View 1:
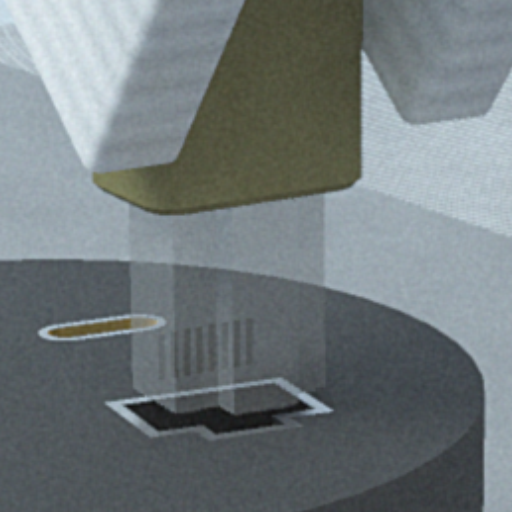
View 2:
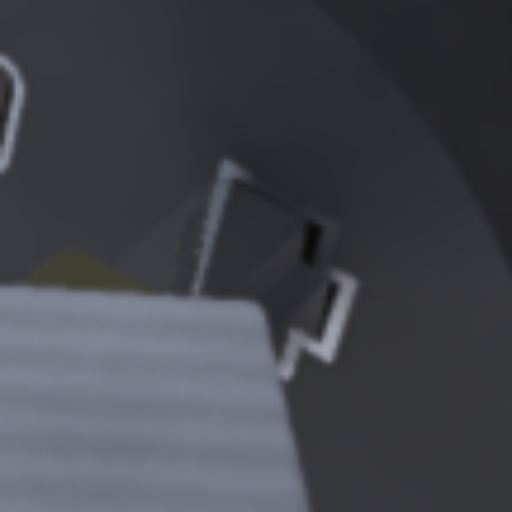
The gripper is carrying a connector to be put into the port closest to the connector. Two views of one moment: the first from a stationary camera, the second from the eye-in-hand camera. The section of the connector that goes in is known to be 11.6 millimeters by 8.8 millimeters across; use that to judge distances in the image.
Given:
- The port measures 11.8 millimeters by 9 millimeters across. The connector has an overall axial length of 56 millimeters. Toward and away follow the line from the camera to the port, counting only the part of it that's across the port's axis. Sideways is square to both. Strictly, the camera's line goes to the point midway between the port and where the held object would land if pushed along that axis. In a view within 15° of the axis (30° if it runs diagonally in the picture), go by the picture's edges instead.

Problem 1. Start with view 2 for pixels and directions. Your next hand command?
Turn the connector 4 deg clockwise, as seen from its tail end. Shift the connector 0.8 mm away from the camera. Then push it straight in.
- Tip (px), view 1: [228, 390]
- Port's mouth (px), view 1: [217, 407]
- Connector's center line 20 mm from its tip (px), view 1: [225, 116]
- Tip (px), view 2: [249, 267]
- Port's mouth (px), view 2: [256, 270]
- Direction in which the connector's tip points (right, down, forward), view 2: [0.61, -0.32, 0.73]
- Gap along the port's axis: 1.1 mm
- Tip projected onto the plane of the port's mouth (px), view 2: [257, 259]
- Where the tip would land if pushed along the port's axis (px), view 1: [228, 405]
